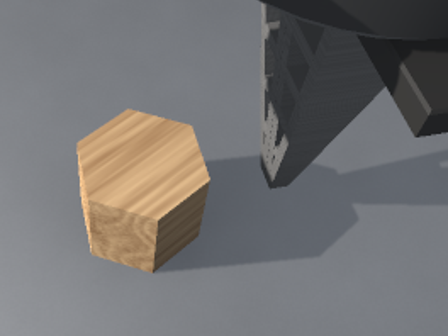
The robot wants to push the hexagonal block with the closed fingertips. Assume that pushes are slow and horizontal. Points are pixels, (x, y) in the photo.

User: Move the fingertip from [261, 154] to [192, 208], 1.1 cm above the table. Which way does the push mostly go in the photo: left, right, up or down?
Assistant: left

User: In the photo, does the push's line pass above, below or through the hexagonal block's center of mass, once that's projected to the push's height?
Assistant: Below it

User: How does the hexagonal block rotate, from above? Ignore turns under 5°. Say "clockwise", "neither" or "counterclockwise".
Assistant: clockwise
